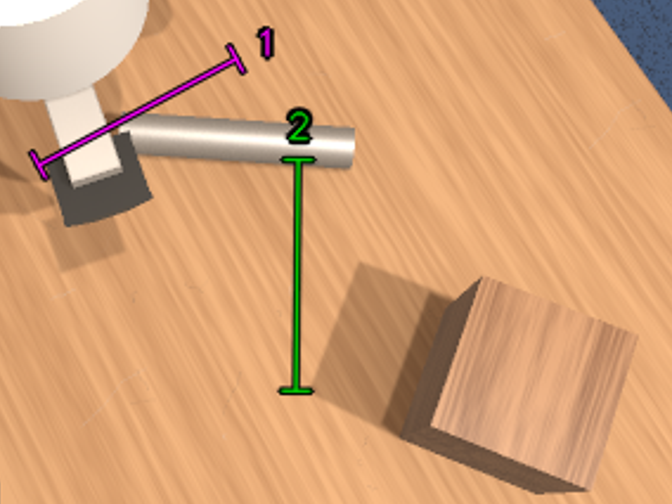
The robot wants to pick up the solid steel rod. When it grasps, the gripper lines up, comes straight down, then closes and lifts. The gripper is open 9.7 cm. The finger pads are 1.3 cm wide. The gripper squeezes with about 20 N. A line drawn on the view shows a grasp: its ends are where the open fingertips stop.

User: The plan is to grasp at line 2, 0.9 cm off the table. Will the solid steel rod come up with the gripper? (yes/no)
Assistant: no
